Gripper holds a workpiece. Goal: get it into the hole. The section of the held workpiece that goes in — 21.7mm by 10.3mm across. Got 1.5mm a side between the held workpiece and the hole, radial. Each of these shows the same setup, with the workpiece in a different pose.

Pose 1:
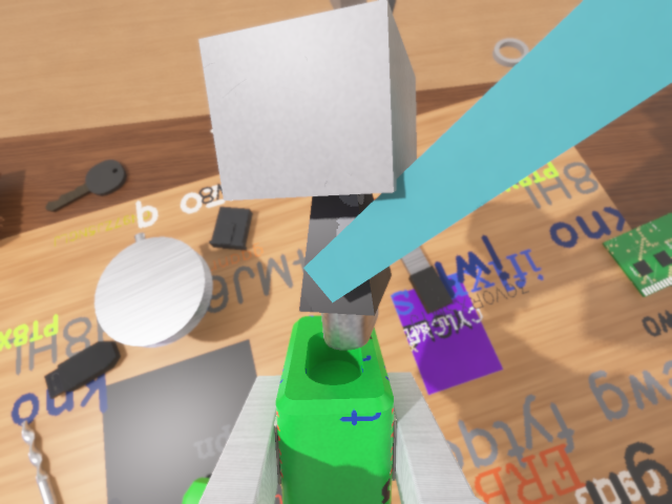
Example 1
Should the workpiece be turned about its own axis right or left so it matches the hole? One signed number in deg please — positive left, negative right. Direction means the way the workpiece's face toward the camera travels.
-18

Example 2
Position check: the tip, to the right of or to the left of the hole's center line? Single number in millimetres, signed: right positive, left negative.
4.7

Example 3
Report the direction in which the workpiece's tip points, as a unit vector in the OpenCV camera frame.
[0.08, 0.97, 0.25]

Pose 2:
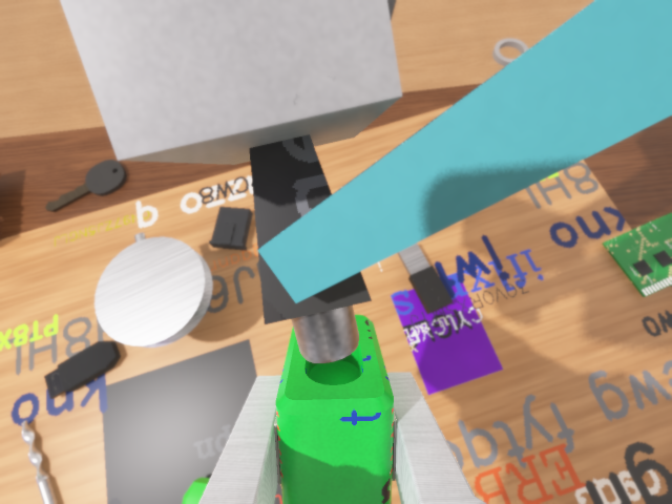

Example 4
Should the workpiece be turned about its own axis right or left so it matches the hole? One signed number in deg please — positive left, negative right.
2

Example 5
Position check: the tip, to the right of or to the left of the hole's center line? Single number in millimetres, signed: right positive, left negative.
-0.8

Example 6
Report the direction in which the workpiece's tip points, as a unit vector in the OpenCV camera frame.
[0.21, 0.95, 0.24]

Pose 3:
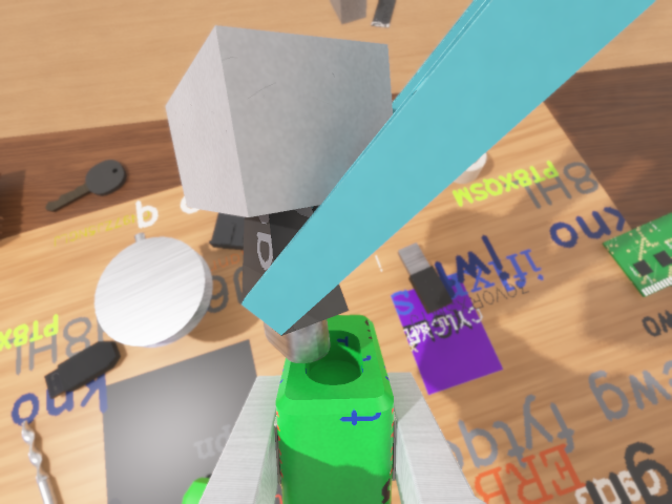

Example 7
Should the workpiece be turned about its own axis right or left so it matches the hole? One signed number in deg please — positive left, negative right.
32

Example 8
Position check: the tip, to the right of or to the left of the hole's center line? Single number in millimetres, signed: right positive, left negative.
-8.8

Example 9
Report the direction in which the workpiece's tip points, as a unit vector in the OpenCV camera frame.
[0.11, 0.97, 0.23]

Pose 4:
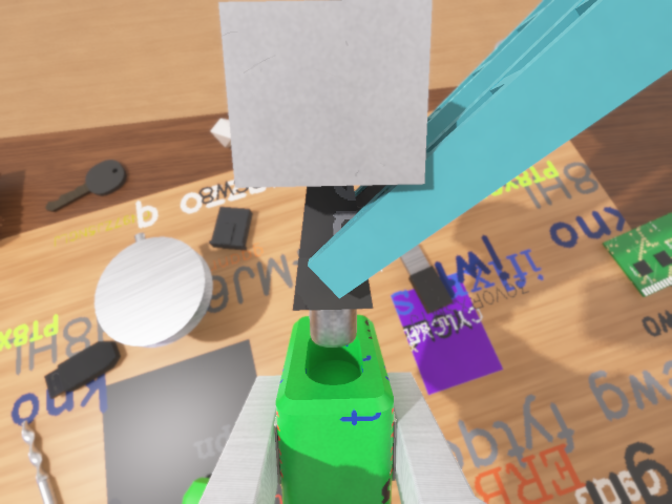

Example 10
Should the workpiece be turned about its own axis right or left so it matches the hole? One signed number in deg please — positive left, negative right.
0

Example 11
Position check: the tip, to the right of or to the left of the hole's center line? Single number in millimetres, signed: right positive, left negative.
0.0

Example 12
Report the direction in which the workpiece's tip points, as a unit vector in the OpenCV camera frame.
[0.02, 0.97, 0.24]

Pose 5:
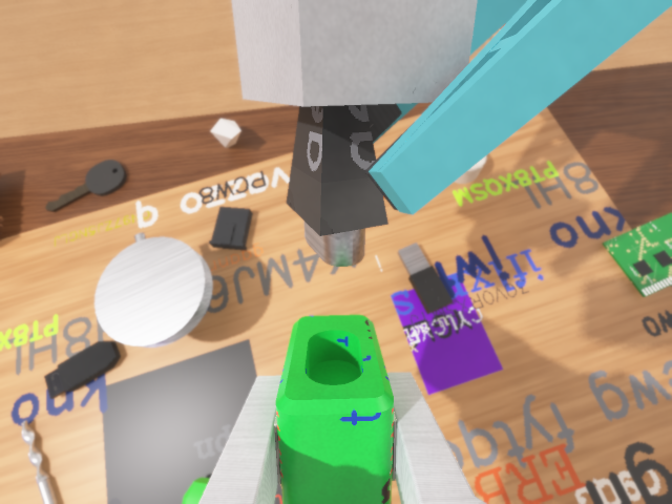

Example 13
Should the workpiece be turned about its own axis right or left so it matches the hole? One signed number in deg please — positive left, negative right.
22

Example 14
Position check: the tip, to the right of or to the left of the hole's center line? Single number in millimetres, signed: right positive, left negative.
0.4

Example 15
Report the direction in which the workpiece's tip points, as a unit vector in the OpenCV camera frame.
[0.01, 0.90, 0.43]

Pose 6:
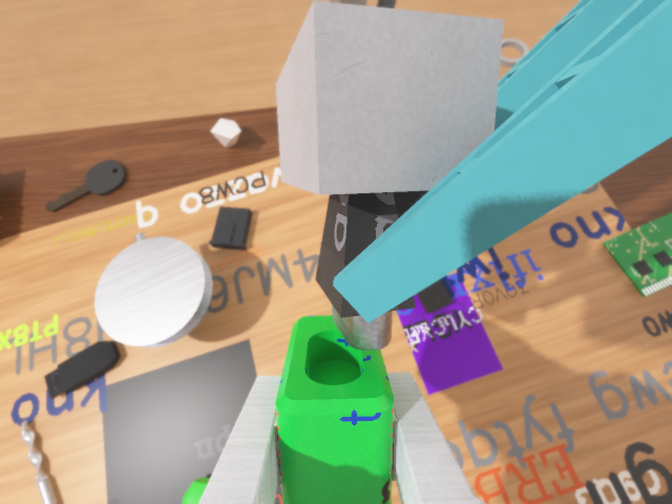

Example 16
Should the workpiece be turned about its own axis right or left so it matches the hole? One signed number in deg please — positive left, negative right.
14

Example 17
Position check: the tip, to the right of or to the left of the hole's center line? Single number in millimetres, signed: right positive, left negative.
6.2

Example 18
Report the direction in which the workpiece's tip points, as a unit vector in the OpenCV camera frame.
[0.02, 0.97, 0.24]

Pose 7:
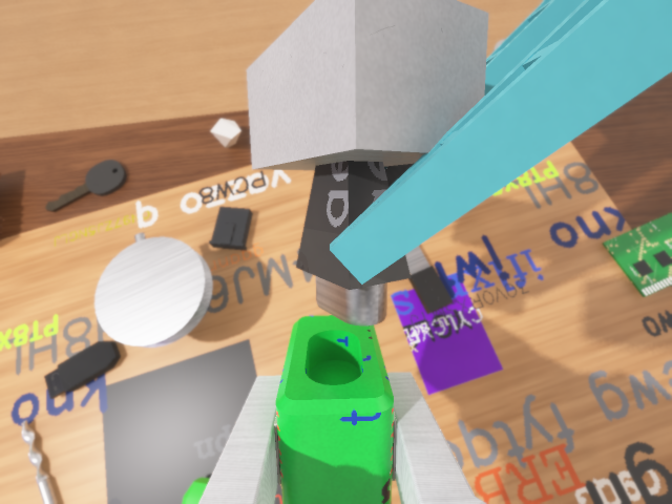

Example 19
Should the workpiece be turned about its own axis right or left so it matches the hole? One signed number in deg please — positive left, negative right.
30

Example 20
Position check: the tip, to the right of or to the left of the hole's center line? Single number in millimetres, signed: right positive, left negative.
3.9

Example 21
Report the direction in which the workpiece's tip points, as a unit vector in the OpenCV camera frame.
[0.02, 0.98, 0.17]

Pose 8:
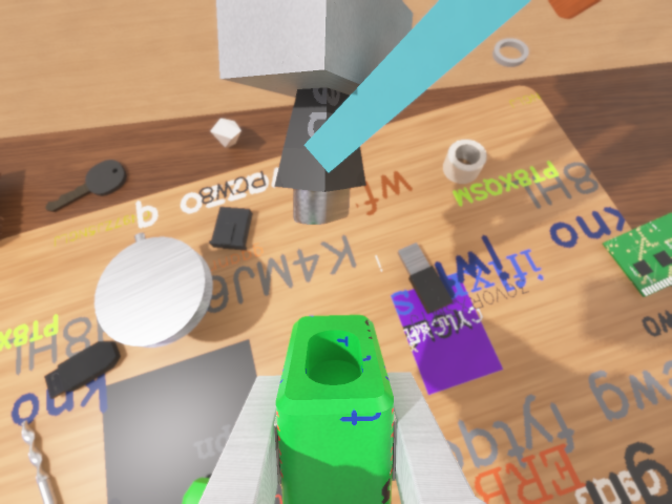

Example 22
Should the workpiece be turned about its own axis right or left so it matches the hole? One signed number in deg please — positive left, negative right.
-31

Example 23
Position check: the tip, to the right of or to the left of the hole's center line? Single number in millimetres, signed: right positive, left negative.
-2.1

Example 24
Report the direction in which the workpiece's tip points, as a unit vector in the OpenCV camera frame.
[-0.04, 0.96, 0.28]
